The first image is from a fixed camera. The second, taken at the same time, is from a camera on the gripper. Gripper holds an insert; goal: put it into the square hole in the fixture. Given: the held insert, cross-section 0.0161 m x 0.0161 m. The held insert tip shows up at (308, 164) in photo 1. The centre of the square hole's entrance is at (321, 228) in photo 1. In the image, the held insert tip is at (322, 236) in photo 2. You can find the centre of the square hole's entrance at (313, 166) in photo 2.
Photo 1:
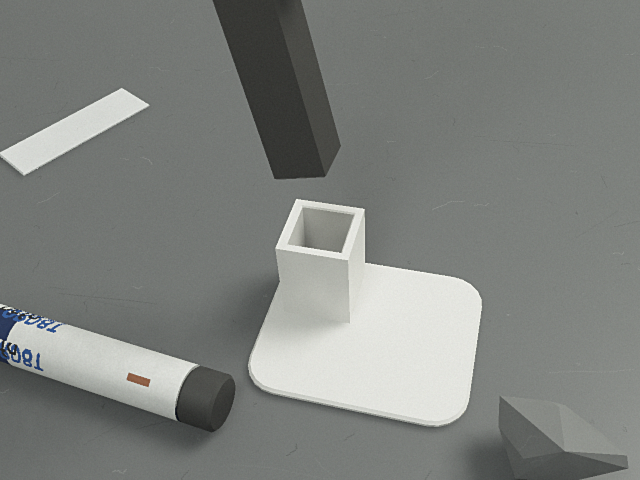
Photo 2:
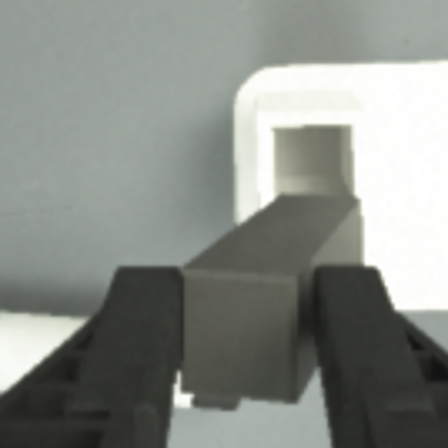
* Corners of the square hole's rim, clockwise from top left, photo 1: (302, 206), (354, 213), (341, 252), (286, 243)
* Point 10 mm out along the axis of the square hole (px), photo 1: (319, 206)
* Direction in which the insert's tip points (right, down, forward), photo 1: [0.25, 0.78, 0.57]
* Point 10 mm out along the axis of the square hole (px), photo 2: (316, 177)
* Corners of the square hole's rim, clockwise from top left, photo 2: (271, 126), (353, 124), (355, 206), (273, 208)
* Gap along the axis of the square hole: 32.4 mm
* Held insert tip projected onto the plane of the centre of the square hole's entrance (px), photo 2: (312, 194)
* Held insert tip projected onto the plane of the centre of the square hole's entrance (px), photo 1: (314, 241)
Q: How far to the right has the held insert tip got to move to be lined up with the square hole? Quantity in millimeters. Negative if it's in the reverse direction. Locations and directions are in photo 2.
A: +0.3
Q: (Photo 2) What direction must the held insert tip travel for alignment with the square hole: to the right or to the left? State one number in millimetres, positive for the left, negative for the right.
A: -0.3
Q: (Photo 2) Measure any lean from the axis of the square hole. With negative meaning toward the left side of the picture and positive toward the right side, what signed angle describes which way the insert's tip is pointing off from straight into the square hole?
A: +14°
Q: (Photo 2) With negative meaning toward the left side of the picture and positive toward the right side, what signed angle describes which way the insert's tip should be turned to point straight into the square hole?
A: -14°
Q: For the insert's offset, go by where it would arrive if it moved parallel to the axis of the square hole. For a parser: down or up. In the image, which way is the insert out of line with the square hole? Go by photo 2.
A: down
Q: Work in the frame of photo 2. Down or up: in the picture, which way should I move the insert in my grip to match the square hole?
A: up
